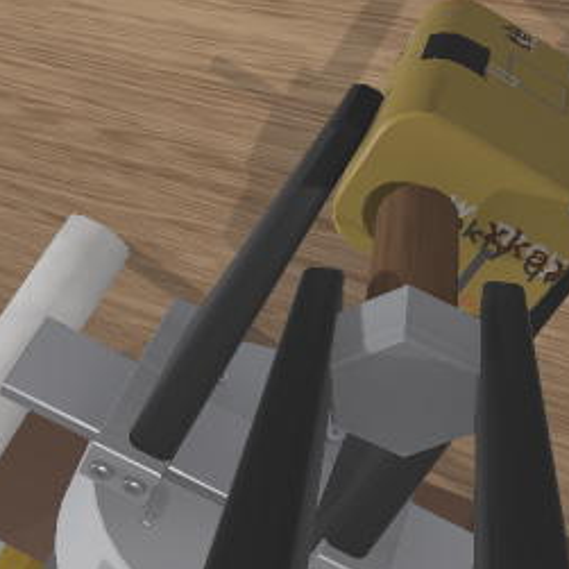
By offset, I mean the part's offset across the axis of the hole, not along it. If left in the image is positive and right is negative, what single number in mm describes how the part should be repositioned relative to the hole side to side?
+2.0 mm
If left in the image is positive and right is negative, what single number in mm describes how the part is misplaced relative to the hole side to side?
-2.0 mm
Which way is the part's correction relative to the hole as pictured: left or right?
Left
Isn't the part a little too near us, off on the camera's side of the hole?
Yes
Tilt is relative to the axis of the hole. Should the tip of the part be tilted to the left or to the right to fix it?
The tip should be tilted to the right.
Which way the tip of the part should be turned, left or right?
It should be turned to the right.
